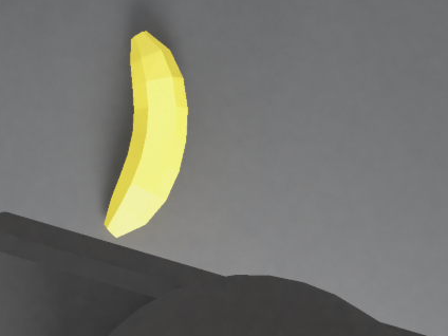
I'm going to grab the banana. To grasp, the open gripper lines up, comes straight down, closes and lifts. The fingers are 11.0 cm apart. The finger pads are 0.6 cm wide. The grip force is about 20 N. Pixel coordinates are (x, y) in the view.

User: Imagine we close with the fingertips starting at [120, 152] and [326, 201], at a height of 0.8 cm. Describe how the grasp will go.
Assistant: It's held firmly, and lifts cleanly.
